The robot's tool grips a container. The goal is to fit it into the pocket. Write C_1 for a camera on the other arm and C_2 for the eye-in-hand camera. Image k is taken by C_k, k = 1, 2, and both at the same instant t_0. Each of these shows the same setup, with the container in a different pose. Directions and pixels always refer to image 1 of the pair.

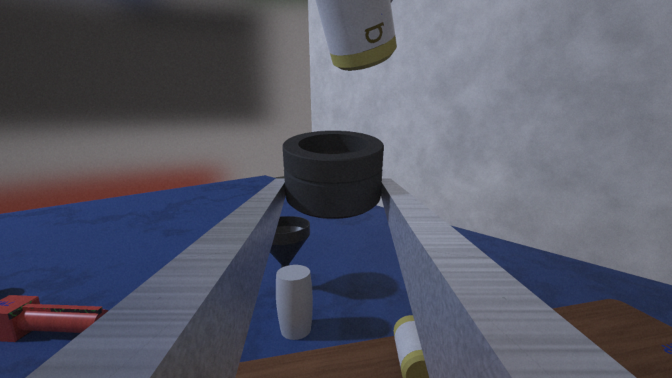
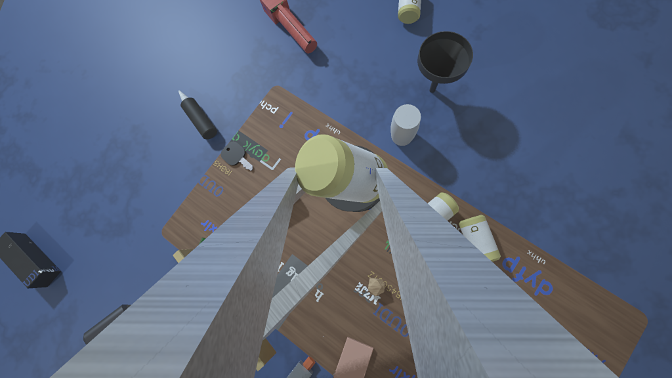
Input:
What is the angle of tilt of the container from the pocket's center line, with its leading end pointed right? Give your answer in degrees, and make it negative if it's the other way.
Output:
15

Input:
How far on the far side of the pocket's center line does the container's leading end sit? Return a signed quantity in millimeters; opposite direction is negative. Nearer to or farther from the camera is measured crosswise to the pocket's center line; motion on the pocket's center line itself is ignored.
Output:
8.4

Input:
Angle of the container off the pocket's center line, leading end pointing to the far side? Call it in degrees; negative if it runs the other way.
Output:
14

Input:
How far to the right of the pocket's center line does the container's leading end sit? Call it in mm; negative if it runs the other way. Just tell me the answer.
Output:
11.8

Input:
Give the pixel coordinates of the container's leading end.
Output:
[365, 59]

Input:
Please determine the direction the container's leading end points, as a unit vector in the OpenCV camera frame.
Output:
[0.26, 0.76, 0.60]

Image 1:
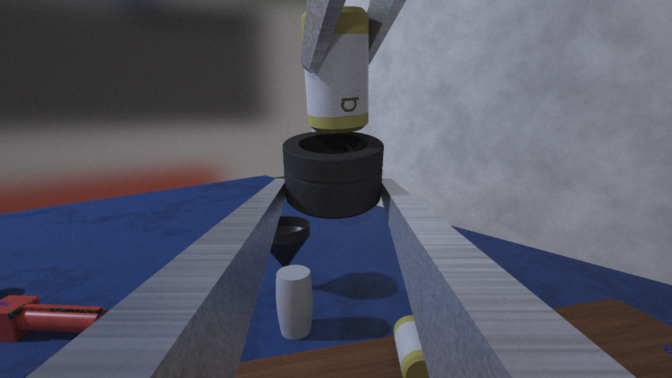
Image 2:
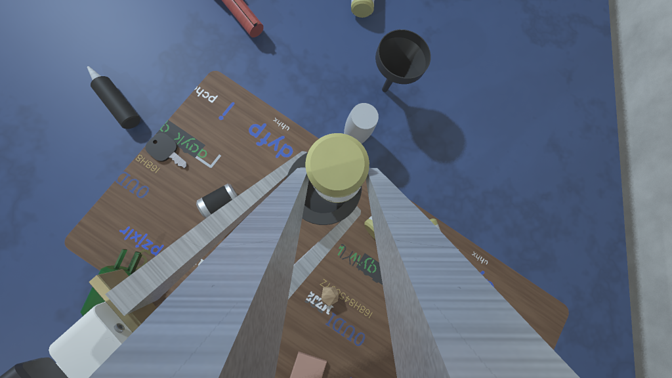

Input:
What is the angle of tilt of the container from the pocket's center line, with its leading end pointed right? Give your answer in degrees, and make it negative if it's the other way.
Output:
2

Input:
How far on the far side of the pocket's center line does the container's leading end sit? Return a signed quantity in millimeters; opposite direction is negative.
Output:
7.8

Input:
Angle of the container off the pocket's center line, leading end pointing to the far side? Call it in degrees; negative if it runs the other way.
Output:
-2

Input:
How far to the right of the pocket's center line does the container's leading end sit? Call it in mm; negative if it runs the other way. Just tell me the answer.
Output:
2.1

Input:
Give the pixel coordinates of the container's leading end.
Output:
[338, 127]

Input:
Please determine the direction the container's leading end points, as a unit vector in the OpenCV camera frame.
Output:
[0.04, 0.92, 0.38]

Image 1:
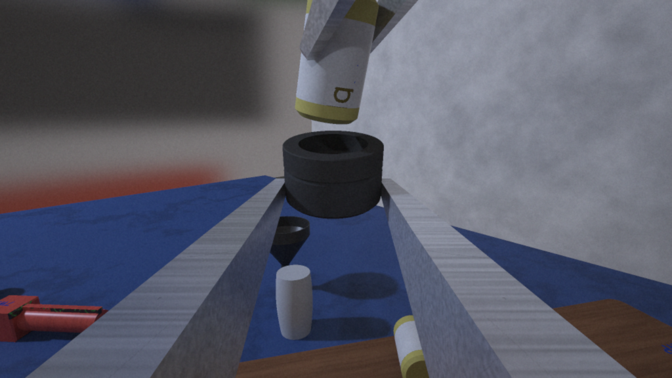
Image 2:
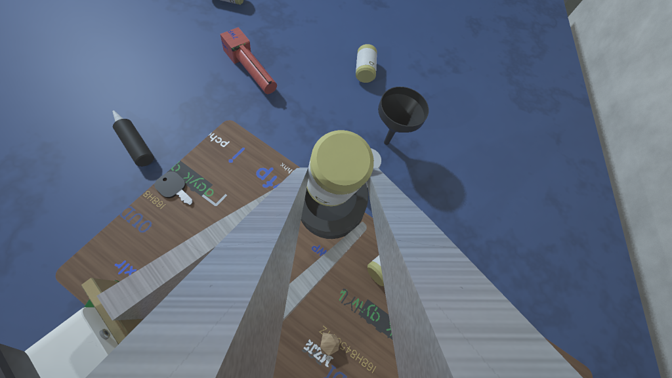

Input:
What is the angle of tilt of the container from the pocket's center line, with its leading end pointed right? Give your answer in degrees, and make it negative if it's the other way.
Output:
-9

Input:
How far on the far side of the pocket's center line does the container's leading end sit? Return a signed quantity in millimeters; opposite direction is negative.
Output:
2.4

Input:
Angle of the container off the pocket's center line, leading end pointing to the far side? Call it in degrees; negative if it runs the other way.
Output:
-2

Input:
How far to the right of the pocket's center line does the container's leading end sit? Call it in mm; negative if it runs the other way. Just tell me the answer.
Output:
-2.9

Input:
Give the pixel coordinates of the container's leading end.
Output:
[325, 117]

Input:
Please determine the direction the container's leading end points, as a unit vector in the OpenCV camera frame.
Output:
[-0.16, 0.91, 0.38]
